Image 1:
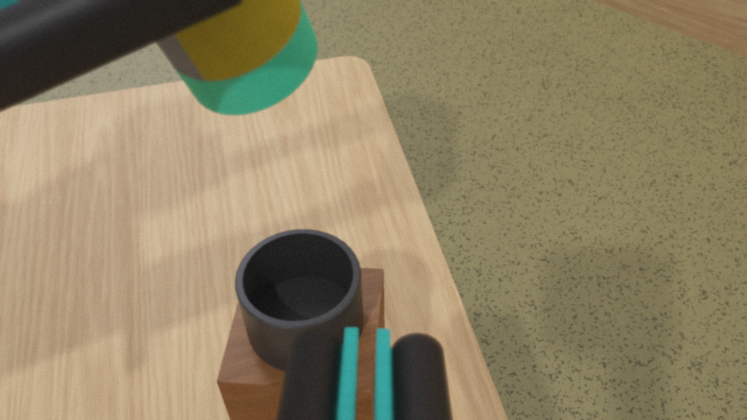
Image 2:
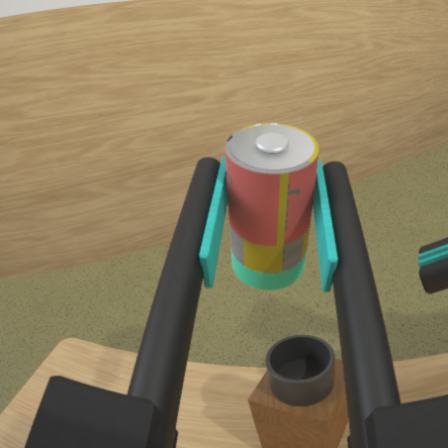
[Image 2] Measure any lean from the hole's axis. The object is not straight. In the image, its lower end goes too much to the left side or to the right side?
left
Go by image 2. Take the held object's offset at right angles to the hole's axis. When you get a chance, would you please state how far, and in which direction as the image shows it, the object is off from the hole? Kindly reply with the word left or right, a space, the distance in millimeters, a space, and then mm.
left 8.1 mm
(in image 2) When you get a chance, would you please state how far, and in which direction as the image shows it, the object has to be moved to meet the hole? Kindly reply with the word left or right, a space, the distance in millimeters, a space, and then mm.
right 8.1 mm
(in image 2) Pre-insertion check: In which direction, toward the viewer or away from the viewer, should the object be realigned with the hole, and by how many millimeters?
Away from the viewer, 0.6 mm
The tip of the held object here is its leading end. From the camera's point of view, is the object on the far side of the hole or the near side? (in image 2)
The near side
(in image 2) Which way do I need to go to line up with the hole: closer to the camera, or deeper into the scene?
Deeper into the scene.
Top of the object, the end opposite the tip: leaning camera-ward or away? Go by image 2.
Camera-ward
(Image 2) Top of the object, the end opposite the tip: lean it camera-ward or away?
Away
